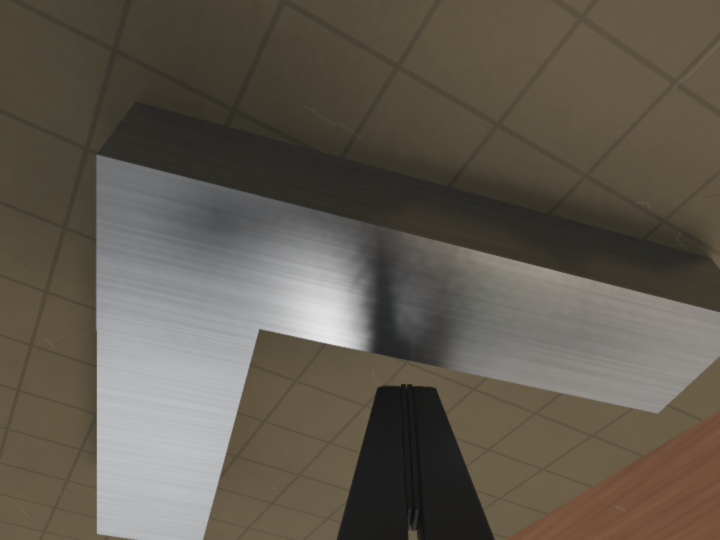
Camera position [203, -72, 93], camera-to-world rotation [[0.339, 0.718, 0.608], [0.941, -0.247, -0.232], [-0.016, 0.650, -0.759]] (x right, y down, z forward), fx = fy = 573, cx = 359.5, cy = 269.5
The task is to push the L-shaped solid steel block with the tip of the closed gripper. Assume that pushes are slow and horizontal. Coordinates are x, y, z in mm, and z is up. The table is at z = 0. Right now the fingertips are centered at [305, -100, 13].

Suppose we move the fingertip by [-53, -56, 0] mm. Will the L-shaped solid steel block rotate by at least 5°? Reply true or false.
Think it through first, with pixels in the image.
The push goes from [405, 396] to [45, 291].
In the image, it goes mostly left.
The center of mass is at [292, 350]. Projected to the push's height, it's at [290, 363].
The push's line passes through the center of mass.
Pushing left, through the center of mass, slides it with almost no turn.
Answer: false
